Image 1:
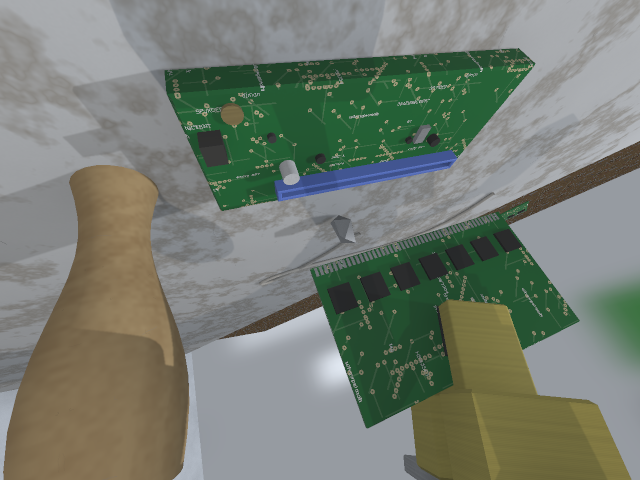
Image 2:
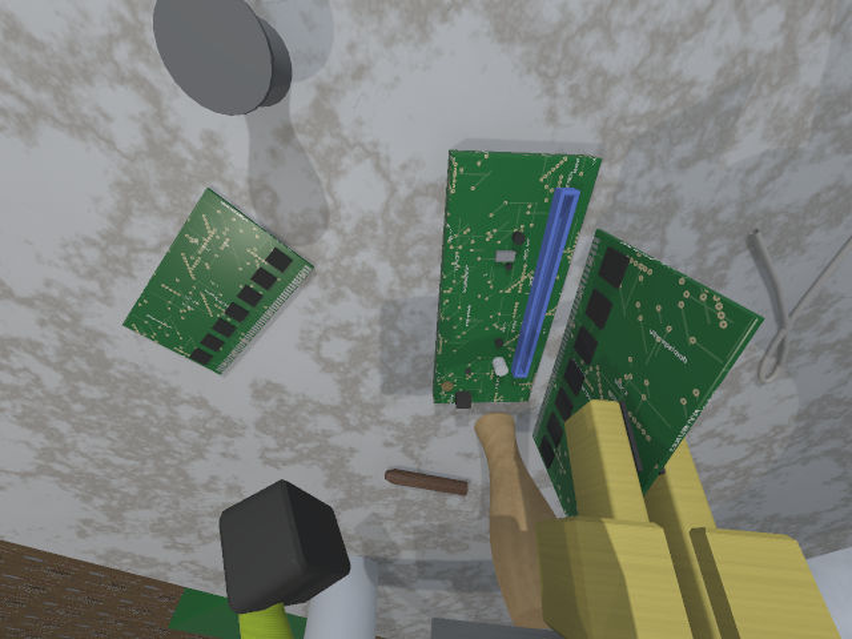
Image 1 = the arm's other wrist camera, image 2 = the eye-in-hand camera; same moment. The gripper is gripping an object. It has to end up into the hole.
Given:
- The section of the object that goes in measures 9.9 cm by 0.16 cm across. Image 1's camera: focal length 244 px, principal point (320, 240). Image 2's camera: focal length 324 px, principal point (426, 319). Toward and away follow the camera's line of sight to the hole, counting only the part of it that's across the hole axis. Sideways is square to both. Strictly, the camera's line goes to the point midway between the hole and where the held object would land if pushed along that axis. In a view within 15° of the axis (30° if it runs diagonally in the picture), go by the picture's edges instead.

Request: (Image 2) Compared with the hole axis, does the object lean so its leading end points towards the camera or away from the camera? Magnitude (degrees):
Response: Away, 1°
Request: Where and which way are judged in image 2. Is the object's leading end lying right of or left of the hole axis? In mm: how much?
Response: Left, 5.9 mm
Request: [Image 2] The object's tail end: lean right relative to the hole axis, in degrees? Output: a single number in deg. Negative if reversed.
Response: 1
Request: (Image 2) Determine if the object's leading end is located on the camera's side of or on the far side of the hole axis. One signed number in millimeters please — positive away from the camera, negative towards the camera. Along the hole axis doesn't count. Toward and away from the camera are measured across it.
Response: -4.7
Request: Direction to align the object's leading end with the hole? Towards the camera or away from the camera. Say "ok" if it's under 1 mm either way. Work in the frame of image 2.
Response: Away
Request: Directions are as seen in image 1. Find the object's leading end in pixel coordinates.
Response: (413, 237)
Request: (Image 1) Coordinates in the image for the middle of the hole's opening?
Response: (373, 179)
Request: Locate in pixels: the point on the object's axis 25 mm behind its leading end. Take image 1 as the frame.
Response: (443, 289)
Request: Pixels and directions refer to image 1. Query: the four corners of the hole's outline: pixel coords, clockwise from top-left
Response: (282, 194), (452, 162), (448, 166), (283, 198)
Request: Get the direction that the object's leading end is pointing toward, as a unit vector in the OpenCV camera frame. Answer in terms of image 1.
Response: [-0.34, -0.86, 0.37]
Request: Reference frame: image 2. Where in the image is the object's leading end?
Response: (559, 352)
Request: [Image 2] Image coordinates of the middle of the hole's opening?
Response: (541, 301)
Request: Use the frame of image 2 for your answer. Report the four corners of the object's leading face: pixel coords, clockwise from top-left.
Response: (593, 236), (598, 236), (536, 431), (533, 431)
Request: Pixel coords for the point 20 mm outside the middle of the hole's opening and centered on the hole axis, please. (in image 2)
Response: (557, 323)
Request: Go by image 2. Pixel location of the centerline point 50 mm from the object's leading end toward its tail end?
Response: (637, 465)
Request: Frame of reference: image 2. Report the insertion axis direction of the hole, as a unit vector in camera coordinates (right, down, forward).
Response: [-0.06, -0.55, 0.83]
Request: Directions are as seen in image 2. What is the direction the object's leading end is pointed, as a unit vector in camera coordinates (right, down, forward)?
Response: [-0.07, -0.52, 0.85]
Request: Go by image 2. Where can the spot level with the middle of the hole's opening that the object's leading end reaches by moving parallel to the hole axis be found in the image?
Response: (527, 301)
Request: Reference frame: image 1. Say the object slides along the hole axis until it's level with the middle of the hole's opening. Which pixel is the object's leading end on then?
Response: (378, 169)
